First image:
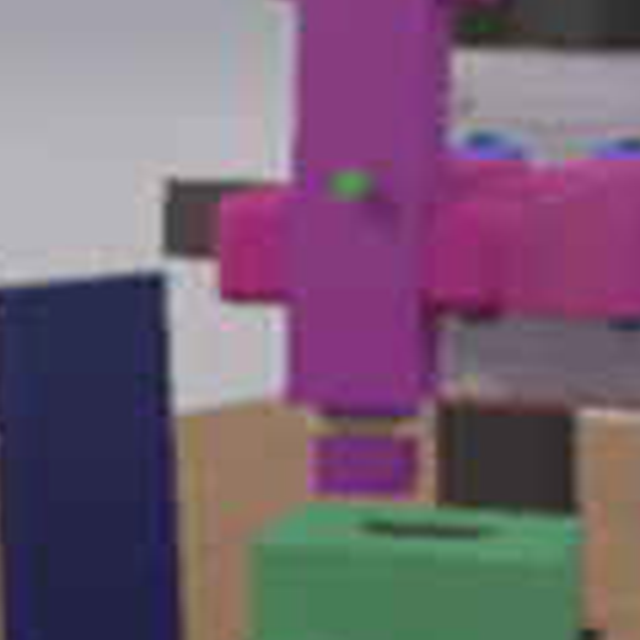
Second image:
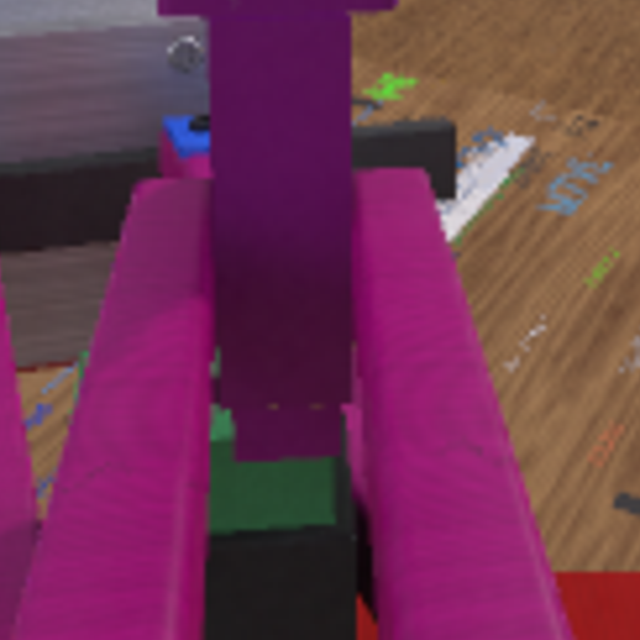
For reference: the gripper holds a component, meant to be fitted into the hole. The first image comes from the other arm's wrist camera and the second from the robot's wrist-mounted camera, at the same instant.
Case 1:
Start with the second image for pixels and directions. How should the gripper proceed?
Tilt the component's back end 2 deg farther from the camera, pivoting on its tip. Shift the component 6 mm left and 9 mm farther from the camera. Then guide it straight in.

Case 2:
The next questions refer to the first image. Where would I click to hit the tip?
(360, 494)

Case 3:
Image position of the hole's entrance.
(425, 530)

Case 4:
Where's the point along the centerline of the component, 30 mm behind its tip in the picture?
(374, 72)

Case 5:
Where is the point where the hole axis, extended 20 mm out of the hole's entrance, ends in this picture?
(436, 227)

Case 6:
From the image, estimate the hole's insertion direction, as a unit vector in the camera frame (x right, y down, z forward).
[-0.04, 1.00, 0.03]

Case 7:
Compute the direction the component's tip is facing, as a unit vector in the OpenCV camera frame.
[-0.03, 1.00, -0.01]

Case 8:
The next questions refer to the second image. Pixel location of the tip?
(287, 450)

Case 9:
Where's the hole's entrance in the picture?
(202, 389)

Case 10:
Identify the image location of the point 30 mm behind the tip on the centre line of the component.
(279, 69)

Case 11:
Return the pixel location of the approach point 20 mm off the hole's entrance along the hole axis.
(192, 148)

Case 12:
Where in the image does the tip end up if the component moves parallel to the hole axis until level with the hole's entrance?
(287, 453)

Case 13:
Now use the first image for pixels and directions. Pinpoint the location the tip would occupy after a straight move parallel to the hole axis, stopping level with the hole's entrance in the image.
(360, 497)

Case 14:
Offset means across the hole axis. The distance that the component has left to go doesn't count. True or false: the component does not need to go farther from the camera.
True

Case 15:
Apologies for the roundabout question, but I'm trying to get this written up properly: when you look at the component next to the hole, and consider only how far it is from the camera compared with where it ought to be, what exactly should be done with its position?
Move it closer to the camera
